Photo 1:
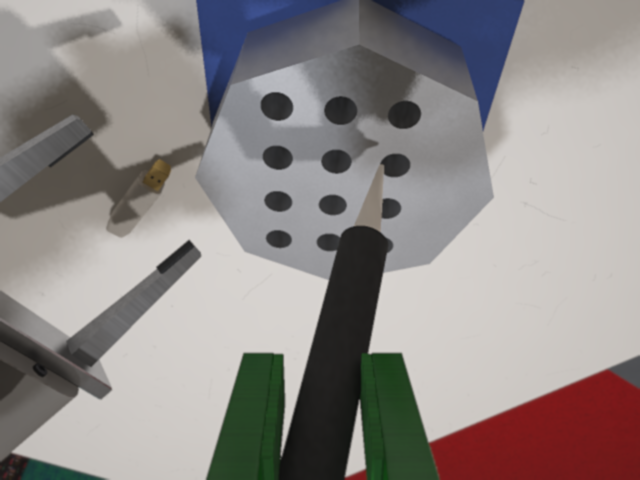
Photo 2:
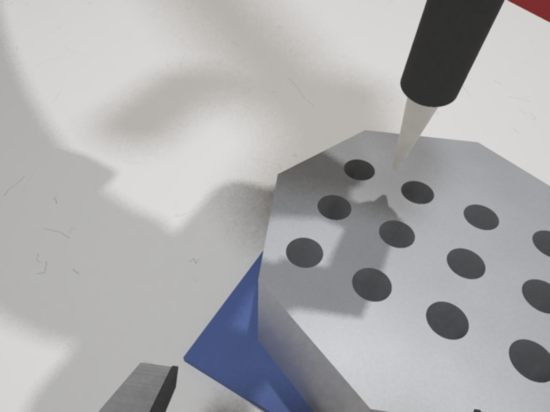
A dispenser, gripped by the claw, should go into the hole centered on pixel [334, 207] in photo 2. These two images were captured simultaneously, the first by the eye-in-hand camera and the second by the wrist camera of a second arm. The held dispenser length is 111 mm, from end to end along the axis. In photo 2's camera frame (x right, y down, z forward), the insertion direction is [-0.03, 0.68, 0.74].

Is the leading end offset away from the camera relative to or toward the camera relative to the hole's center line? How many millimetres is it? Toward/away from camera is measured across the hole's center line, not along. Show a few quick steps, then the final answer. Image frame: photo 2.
Photo 2: leading end at (395, 168), hole at (334, 207)
Photo 1: leading end at (381, 166), hole at (340, 110)
Let g be the gap along the axis, d the offset away from photo 2's camera, and s the offset to the right in photo 2
s ≈ 15.5 mm
In photo 2 it looks 16.0 mm out along the axis: 0.69 g + 0.72 d - 0.06 s = 16.0
In photo 1 it looks 14.3 mm across the axis (right is positive): 0.99 d + 0.16 s = 14.3
Solving: g = 12.1 mm, d = 11.9 mm
=> away, 11.9 mm

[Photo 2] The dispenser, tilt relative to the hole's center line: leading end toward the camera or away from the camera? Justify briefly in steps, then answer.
If it were straight, the dispenser would be seen about 50° from end-on
It's seen about 40° from end-on
Its tail end leans 50 - 40 = 10° toward the camera, so its leading end points away from the camera
=> away
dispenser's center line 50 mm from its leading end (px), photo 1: (354, 286)
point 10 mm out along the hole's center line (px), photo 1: (340, 128)
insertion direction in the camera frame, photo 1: [0.04, -0.71, 0.70]
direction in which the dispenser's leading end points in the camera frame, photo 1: [0.22, -0.74, 0.64]
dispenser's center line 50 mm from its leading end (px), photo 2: (452, 29)
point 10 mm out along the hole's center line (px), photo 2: (338, 185)
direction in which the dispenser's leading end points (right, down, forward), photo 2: [-0.01, 0.53, 0.85]
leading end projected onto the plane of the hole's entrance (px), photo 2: (387, 194)
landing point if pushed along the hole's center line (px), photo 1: (380, 145)
